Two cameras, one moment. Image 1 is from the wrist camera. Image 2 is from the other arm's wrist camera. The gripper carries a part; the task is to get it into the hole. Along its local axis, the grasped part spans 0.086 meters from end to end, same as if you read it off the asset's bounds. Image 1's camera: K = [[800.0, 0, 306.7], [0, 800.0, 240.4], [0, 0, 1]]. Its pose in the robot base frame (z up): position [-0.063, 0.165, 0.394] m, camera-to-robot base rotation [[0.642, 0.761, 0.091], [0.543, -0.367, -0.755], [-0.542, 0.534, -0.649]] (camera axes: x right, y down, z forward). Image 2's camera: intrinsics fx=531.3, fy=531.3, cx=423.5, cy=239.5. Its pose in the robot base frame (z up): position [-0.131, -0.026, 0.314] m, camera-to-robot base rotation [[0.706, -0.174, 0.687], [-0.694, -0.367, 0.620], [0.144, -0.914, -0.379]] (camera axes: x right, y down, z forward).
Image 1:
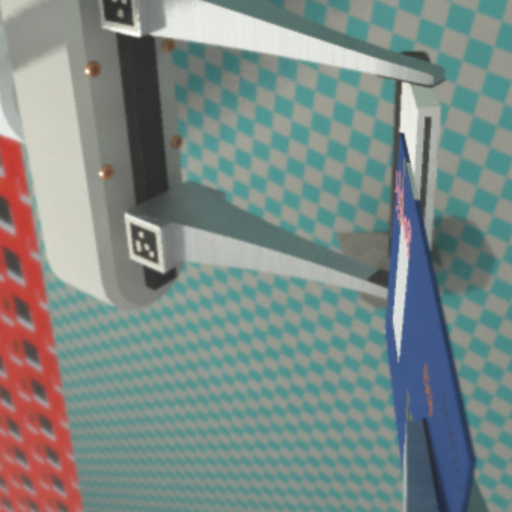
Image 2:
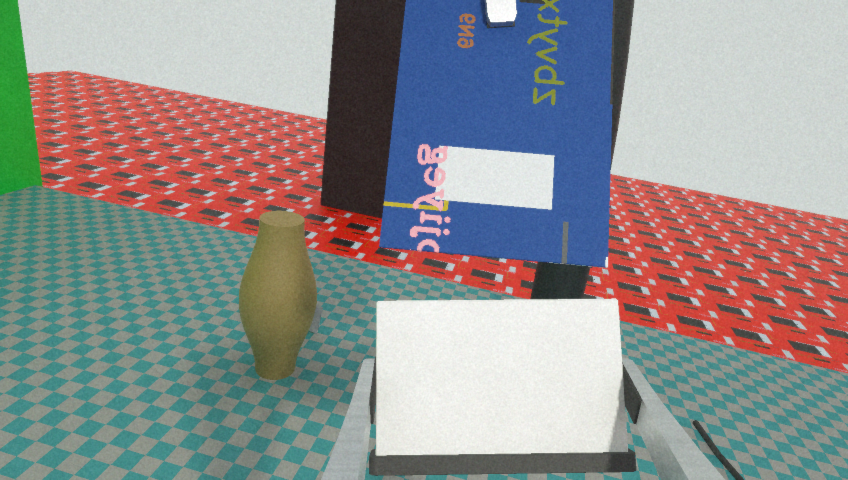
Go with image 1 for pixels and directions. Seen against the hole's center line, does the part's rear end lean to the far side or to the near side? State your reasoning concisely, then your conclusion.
Leading end at (393, 238)
50 mm back along its center line: (419, 400)
If it were straight, that would be at (414, 378)
The difference has a component of 23.4 px to the far side
At about 4.49 px/mm, that's 23.4 / 4.49 = 5.2 mm
Its rear end leans asin(5.2 / 50) = 6° that way, so its leading end points to the near side
=> far side
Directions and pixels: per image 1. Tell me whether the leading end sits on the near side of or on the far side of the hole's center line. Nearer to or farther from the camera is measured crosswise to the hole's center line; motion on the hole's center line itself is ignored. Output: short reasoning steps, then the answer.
Image 1: leading end at (393, 238), hole at (421, 225)
Image 2: leading end at (492, 257), hole at (496, 300)
Let g be the gap along the axis, d the offset away from image 1's camera, and s the offset to the right in image 1
s ≈ -6.9 mm
In image 1 it looks 1.8 mm out along the axis: 0.48 g + 0.88 d + 0.03 s = 1.8
In image 2 it looks 10.1 mm out along the axis: 1.0 g - 0.02 d - 0.04 s = 10.1
Solving: g = 9.8 mm, d = -3.0 mm
=> near side
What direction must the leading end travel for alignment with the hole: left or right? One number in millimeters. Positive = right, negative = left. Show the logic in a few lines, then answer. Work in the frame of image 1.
Leading end at (393, 238), hole at (421, 225)
Gap along the axis ≈ 9.7 mm
Pushed straight in, it lands at (390, 219)
Its miss has a component of 29.1 px left
Scale that way ≈ 4.23 px/mm
Offset = 29.1 / 4.23 = 6.9 mm
=> 6.9
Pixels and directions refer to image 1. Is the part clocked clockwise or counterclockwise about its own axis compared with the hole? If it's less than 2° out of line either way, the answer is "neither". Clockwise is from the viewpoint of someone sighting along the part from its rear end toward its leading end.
neither
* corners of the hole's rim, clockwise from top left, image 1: (424, 119), (431, 119), (418, 316), (412, 316)
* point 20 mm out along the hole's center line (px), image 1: (430, 268)
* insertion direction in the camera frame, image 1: [0.02, -0.49, 0.87]
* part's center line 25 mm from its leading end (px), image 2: (499, 157)
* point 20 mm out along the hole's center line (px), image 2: (493, 220)
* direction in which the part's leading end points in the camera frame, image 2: [-0.09, 0.98, -0.19]
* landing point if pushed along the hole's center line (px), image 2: (494, 298)
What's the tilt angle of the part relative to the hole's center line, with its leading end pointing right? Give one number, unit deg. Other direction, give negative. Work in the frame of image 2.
-6
